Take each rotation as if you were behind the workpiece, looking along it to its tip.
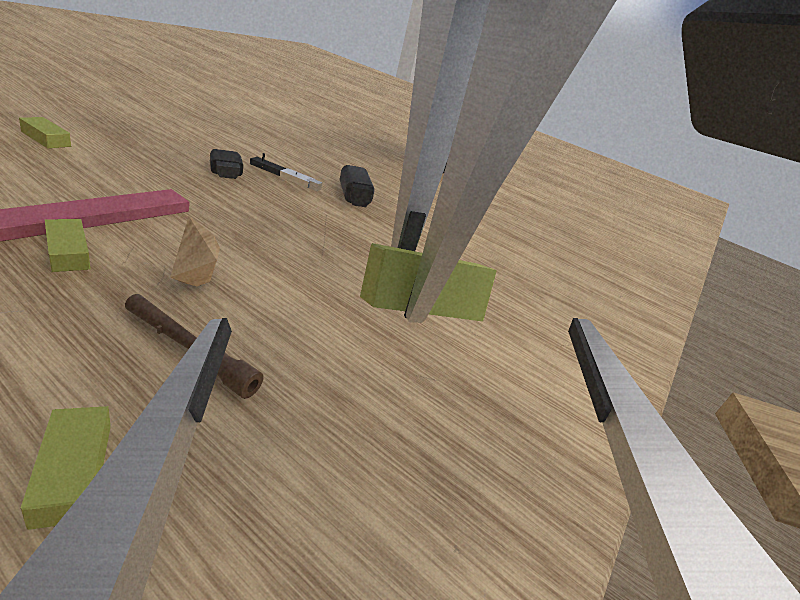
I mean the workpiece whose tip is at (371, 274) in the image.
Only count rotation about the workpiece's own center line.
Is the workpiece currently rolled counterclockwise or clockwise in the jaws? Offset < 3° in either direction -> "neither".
Clockwise
